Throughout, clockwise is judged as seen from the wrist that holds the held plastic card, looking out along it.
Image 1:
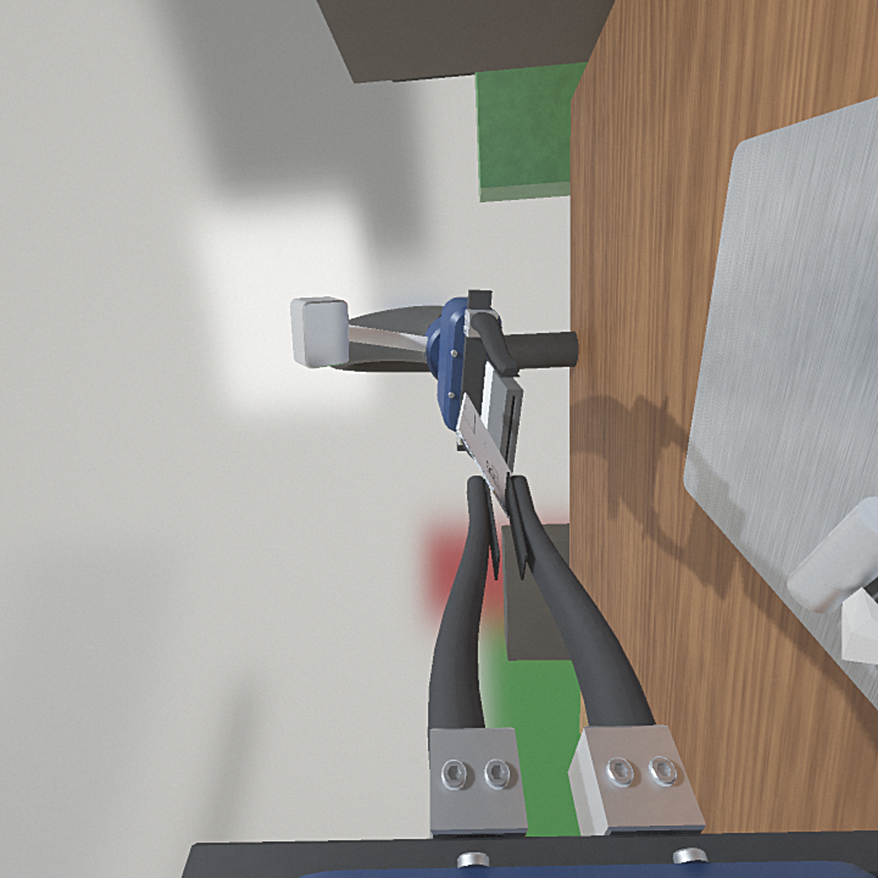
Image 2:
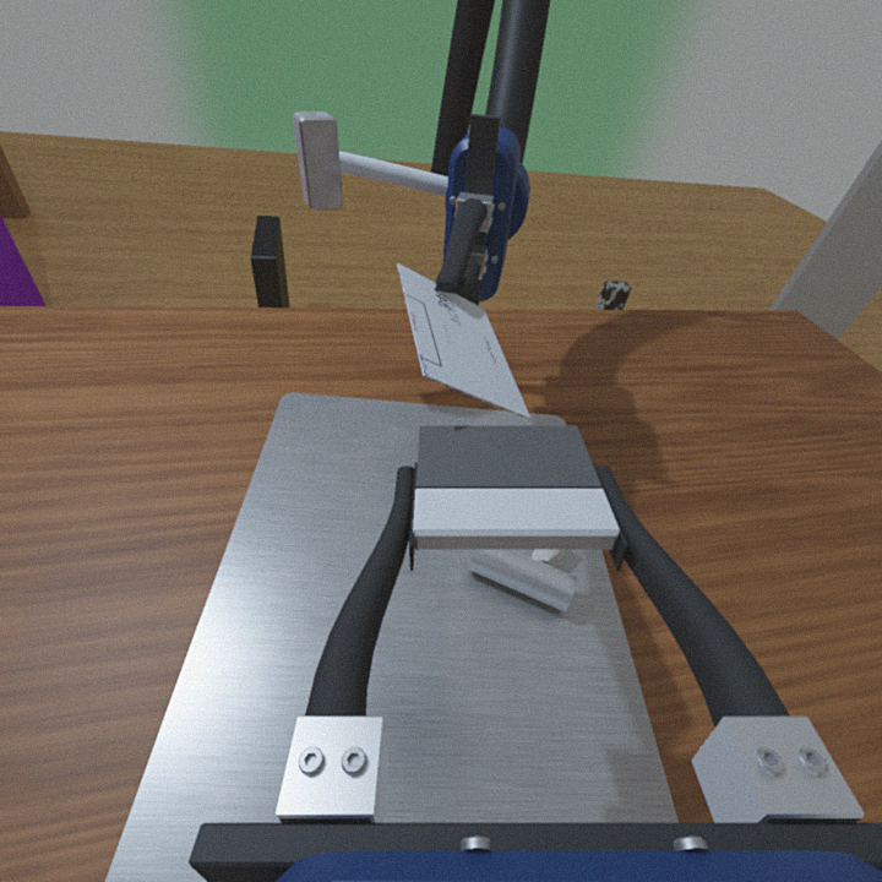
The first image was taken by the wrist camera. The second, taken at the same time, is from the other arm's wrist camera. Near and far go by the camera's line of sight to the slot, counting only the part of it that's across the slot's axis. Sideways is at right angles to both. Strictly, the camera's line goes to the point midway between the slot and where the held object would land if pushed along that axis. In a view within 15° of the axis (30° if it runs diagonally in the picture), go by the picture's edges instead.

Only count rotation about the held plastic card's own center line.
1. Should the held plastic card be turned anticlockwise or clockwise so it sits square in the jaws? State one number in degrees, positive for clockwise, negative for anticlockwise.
30
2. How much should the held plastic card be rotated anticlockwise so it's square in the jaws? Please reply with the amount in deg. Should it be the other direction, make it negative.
-30
